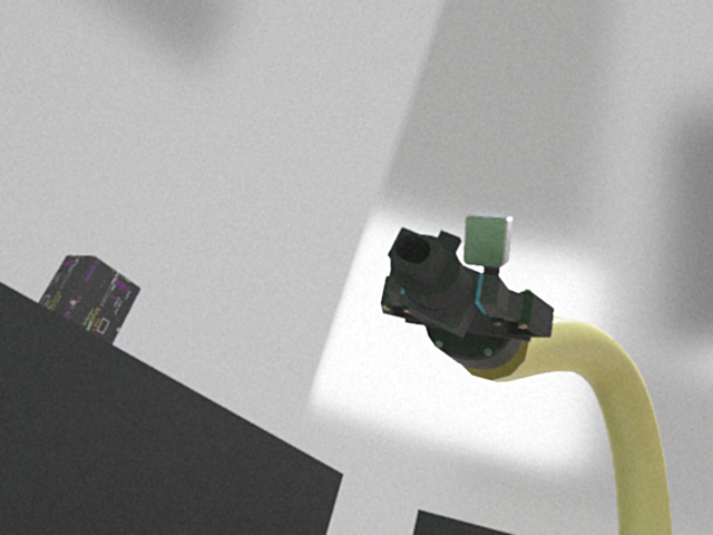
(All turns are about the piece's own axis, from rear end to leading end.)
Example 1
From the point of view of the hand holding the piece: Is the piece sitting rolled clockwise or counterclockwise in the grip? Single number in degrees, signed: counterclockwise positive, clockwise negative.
17
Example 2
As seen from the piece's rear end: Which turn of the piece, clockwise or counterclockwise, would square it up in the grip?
Clockwise
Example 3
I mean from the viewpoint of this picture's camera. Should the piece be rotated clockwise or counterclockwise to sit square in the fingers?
Counterclockwise
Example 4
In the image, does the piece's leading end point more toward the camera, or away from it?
Toward
